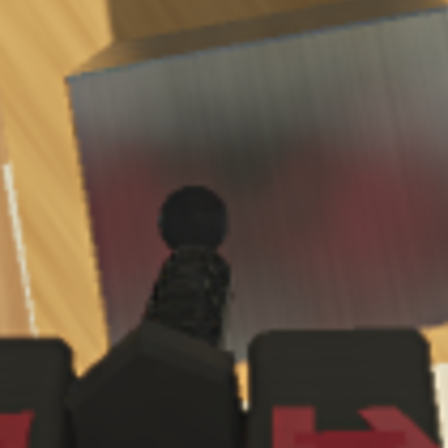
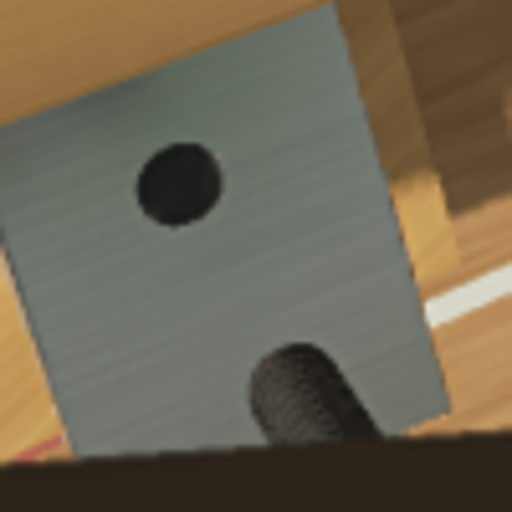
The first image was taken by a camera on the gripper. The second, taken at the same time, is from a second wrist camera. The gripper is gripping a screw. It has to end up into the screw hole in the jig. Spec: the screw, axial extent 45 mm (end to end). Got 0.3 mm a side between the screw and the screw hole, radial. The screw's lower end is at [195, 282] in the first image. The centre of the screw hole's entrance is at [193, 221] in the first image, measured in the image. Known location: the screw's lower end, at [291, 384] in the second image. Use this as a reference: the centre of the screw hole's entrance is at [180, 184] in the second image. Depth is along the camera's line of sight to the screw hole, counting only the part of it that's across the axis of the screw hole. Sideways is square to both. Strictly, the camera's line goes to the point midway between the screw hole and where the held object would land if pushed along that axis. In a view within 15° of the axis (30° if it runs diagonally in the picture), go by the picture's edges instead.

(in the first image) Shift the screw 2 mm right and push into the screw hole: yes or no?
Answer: No. That move goes the wrong way. Move the screw 2 mm left. Then slide it straight in.
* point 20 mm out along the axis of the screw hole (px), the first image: [181, 260]
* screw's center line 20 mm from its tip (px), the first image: [180, 340]
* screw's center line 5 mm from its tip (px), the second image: [313, 421]
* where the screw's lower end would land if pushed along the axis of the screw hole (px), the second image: [184, 205]
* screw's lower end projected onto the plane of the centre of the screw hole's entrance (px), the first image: [211, 220]
